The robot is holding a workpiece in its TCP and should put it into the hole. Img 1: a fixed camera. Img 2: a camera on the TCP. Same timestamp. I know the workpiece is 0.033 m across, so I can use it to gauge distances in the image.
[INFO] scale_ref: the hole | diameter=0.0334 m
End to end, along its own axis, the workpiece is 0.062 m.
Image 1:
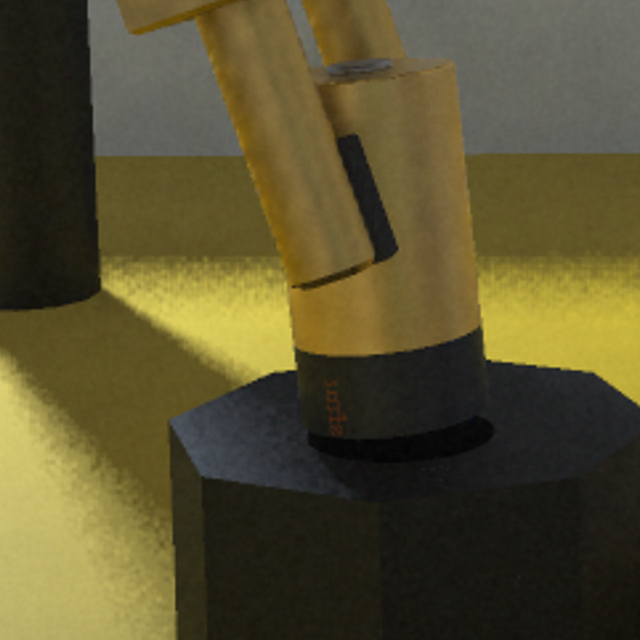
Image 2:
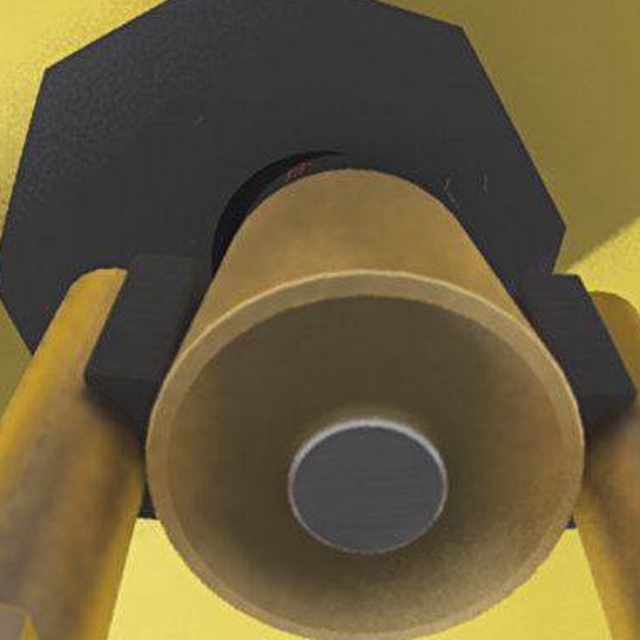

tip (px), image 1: (396, 412)
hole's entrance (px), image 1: (401, 432)
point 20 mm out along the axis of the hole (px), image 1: (398, 323)
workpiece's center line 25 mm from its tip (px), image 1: (381, 273)
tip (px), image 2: (349, 268)
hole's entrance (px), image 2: (323, 263)
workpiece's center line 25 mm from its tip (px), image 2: (353, 326)
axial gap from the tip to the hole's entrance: 4.9 mm
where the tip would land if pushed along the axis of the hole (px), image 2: (348, 262)
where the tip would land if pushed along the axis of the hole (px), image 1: (397, 439)

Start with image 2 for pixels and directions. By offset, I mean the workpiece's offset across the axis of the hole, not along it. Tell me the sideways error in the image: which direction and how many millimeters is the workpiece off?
Right, 3.7 mm

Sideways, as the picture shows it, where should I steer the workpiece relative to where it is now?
Further left

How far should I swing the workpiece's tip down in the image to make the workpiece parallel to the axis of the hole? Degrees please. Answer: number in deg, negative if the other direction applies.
+5

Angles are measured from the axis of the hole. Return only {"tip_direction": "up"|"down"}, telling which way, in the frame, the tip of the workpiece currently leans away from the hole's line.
{"tip_direction": "up"}

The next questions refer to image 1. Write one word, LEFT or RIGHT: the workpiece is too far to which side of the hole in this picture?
LEFT
